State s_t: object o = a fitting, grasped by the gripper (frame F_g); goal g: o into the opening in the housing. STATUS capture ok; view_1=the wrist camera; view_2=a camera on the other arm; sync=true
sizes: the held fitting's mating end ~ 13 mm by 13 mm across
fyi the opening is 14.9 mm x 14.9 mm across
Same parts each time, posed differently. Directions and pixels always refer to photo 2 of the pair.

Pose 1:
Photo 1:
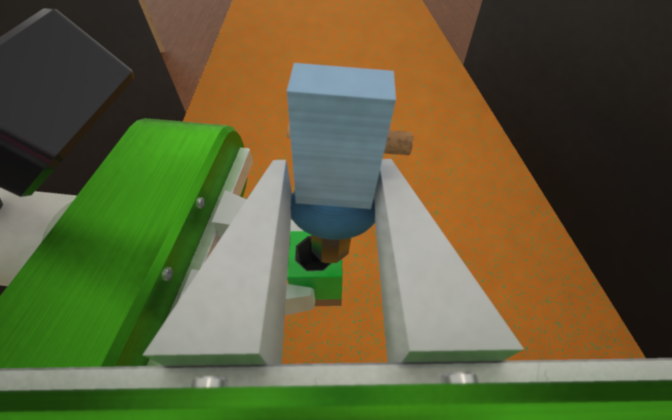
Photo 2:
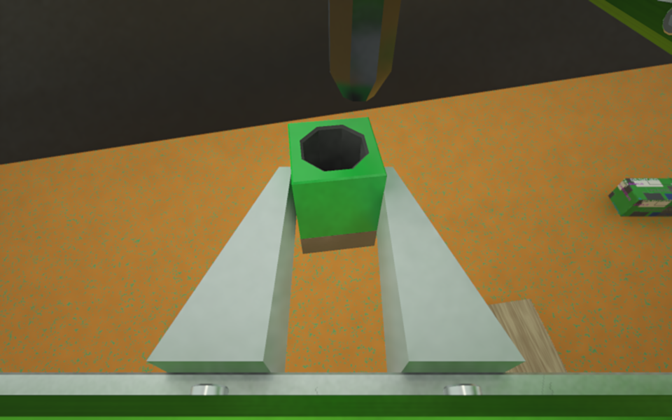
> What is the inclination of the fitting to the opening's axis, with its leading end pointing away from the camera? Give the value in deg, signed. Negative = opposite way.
-3
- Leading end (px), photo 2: [357, 93]
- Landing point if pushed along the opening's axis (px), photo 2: [355, 128]

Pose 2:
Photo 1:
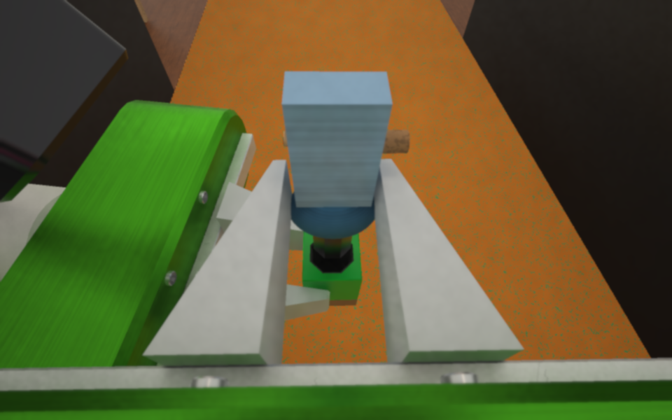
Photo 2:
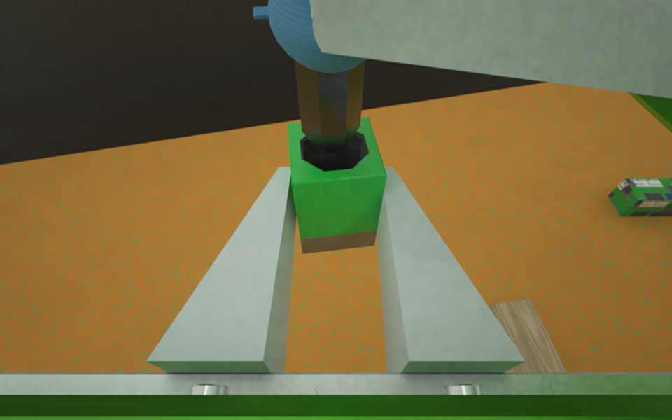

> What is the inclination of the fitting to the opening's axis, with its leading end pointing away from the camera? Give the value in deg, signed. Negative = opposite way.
0
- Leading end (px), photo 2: [330, 143]
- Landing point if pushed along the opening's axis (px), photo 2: [330, 146]

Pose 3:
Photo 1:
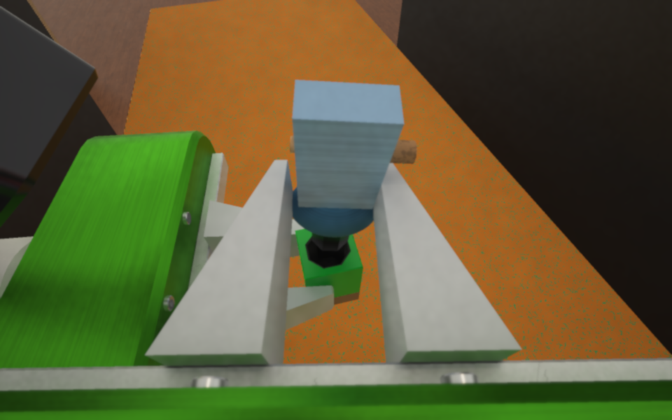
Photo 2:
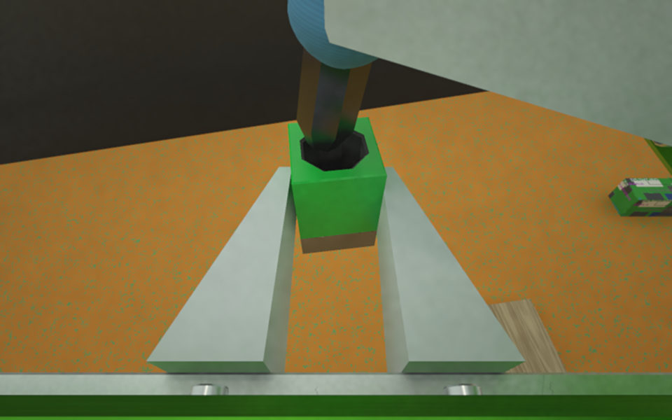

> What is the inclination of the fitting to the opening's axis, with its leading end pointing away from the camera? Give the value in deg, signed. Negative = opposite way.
-3
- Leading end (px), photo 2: [322, 141]
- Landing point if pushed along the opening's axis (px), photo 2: [322, 144]
